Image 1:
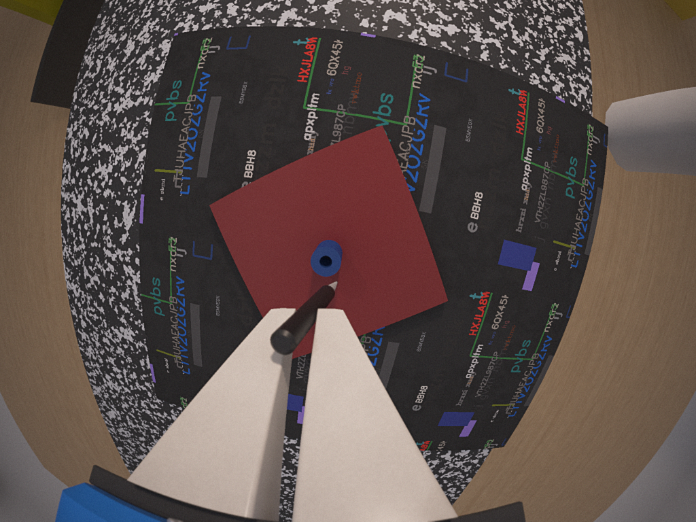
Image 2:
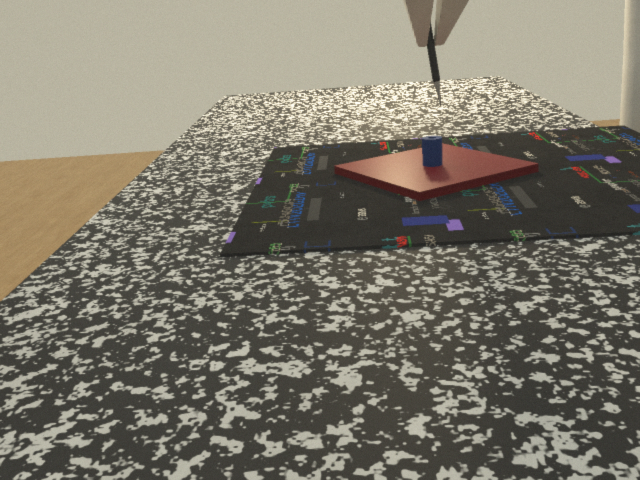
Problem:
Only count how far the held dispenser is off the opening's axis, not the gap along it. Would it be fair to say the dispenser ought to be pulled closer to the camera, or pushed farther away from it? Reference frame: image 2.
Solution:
pushed
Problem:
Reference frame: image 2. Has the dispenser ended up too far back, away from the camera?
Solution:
No
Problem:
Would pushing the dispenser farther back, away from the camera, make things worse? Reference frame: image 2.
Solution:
No
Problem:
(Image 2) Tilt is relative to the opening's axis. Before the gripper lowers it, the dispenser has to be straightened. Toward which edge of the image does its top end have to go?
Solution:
Right
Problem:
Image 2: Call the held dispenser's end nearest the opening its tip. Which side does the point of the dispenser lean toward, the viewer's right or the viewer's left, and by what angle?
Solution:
The viewer's right, 8°
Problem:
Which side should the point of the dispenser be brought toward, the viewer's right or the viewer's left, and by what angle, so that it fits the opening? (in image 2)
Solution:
The viewer's left, 8°
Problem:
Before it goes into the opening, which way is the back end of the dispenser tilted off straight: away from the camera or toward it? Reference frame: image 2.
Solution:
The back end is tilted 5° away from the camera.
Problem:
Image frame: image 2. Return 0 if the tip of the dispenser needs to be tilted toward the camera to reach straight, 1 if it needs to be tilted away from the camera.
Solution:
1
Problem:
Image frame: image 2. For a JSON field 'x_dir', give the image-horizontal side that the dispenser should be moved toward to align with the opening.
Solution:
left
